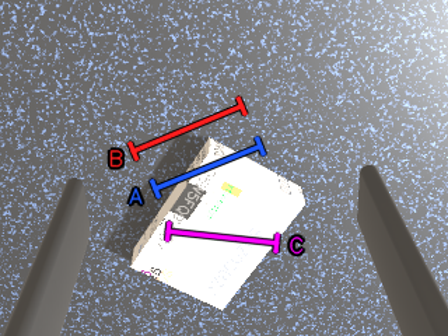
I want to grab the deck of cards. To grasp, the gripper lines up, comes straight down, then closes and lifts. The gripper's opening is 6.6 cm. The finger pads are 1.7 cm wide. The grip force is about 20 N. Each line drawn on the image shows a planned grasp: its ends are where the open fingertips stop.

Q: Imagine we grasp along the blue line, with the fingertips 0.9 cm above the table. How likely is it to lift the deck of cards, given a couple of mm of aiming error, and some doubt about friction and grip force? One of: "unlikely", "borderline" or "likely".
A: unlikely
